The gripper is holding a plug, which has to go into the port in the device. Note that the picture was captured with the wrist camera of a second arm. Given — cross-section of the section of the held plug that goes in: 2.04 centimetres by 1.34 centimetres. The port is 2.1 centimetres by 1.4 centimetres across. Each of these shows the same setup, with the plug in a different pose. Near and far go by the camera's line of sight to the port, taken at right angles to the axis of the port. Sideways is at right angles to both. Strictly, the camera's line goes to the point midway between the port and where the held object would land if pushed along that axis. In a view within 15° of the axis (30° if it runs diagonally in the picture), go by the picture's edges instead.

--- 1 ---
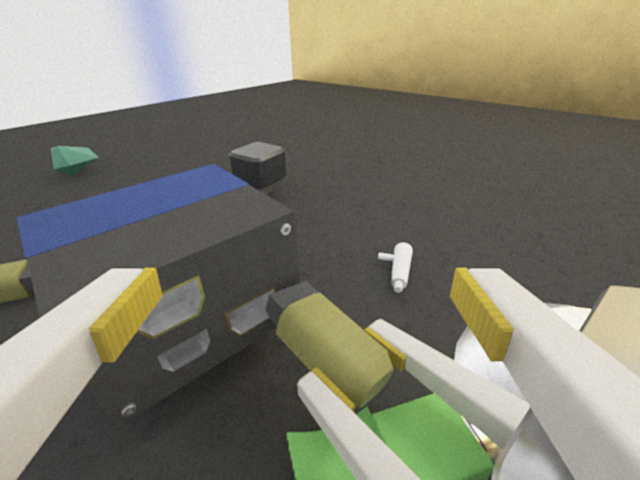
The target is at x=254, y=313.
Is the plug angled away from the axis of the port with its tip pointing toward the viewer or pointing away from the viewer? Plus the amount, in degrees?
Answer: 7.6° toward
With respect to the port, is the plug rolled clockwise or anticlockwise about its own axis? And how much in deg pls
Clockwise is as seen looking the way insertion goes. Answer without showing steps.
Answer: 14.7° clockwise
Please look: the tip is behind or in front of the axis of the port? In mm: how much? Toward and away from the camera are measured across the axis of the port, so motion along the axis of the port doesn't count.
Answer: 5 mm behind
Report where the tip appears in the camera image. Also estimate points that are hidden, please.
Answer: x=284, y=299
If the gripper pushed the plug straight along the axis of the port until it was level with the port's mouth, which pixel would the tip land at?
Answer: x=280, y=295
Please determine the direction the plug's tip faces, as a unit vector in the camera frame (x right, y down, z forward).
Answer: [-0.68, -0.50, 0.54]

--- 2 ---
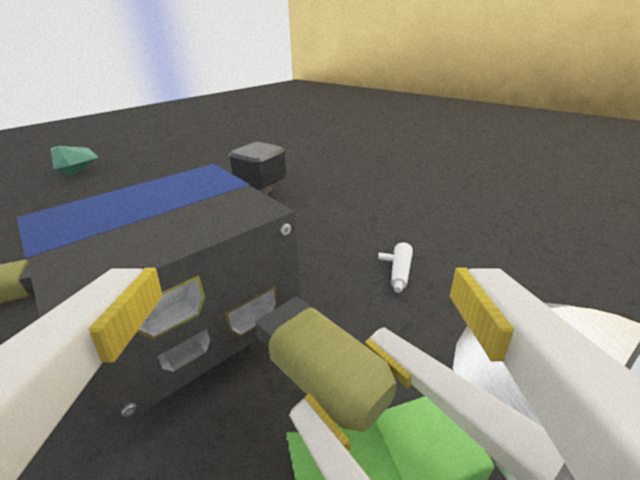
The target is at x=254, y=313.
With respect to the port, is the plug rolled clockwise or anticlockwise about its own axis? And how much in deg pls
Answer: 2.2° clockwise
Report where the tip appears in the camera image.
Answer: x=277, y=320
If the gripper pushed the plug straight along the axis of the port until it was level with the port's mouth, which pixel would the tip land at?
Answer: x=264, y=307
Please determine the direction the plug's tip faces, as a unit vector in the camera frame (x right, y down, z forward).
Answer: [-0.70, -0.38, 0.60]

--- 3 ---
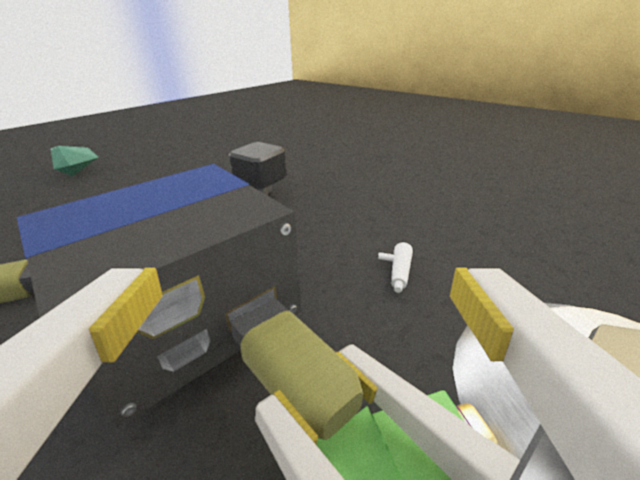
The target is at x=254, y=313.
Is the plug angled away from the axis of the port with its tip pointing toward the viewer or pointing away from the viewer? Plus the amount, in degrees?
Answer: 0.1° toward
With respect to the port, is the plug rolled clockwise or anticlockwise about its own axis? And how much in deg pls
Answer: 3.3° clockwise
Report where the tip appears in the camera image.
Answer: x=254, y=321
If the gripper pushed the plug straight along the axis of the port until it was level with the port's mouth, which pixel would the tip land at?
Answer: x=249, y=316
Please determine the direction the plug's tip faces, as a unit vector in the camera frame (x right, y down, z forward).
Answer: [-0.66, -0.41, 0.63]

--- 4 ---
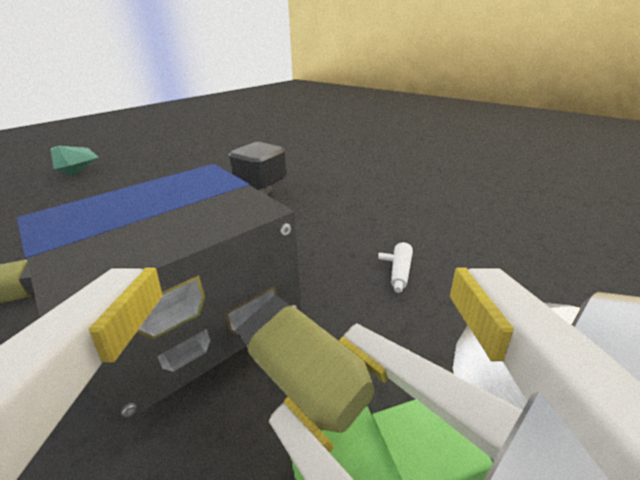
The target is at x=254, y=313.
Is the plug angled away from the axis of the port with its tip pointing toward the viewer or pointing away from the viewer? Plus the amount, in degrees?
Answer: 2.6° away
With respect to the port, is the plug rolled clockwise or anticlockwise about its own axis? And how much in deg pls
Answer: 15.5° anticlockwise
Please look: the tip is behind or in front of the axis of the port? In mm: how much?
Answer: 0 mm
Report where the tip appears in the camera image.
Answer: x=261, y=321
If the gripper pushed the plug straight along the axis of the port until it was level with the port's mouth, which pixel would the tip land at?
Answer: x=254, y=313
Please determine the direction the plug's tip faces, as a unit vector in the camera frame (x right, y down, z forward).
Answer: [-0.67, -0.35, 0.65]

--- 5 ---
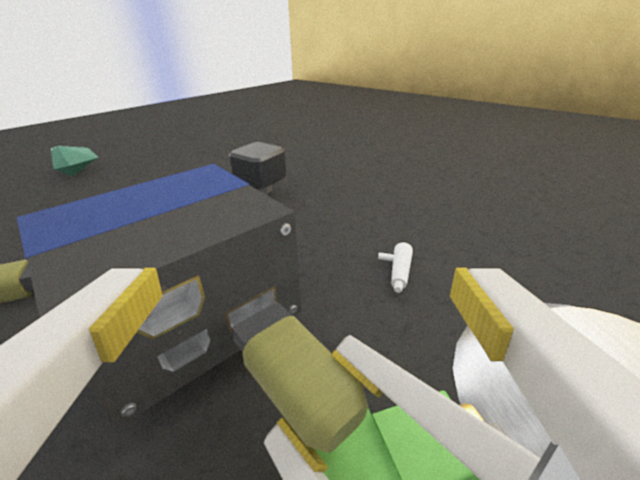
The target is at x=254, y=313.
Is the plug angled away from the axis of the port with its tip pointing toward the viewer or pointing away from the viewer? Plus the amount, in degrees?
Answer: 3.6° toward
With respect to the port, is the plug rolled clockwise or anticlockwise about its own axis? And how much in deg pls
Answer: 1.3° clockwise
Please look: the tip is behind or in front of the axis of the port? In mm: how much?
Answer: 2 mm in front
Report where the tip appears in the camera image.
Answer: x=256, y=324
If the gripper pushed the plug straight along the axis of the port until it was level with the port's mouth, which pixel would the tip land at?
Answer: x=247, y=315
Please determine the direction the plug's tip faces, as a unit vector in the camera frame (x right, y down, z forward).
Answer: [-0.66, -0.46, 0.59]

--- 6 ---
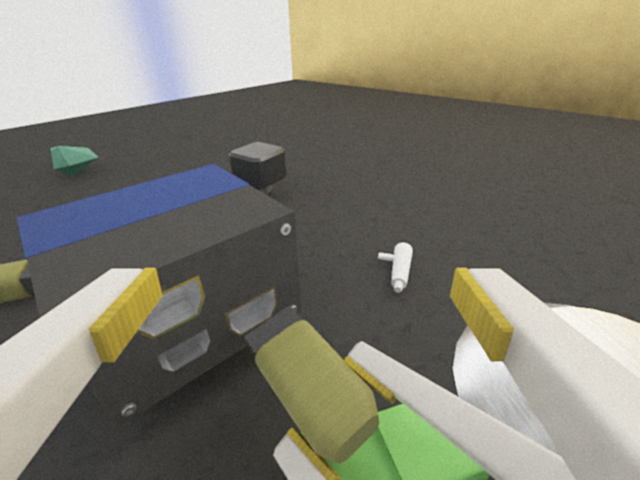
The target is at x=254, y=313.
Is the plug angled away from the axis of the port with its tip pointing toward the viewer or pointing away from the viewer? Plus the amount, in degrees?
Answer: 2.1° away
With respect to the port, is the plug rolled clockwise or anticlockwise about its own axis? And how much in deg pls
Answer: 10.7° anticlockwise
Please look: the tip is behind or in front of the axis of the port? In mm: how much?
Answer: 2 mm behind
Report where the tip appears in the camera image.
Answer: x=271, y=330
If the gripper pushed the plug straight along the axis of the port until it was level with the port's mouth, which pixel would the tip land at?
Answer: x=256, y=314
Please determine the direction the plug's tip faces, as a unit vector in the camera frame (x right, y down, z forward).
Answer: [-0.59, -0.44, 0.68]

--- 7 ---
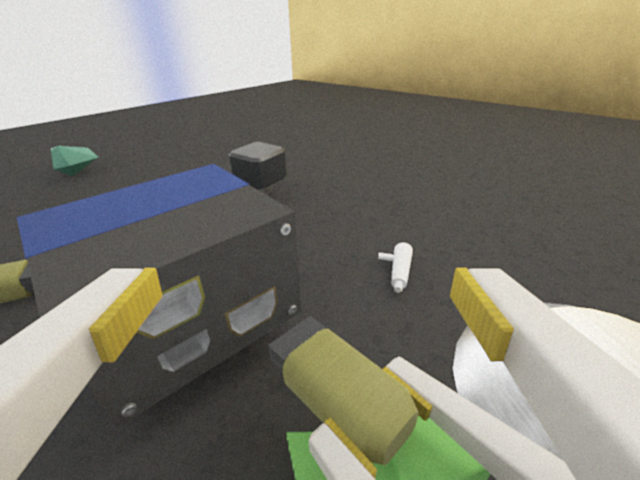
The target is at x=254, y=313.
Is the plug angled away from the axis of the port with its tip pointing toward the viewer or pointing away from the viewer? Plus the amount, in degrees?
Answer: 1.5° away
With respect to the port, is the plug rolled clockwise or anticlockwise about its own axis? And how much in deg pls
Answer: 0.0°
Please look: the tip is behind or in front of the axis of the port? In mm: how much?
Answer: 5 mm behind
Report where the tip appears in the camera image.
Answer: x=291, y=341
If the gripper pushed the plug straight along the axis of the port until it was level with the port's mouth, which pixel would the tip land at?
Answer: x=264, y=314
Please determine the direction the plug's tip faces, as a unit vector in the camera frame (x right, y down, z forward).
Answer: [-0.68, -0.36, 0.64]
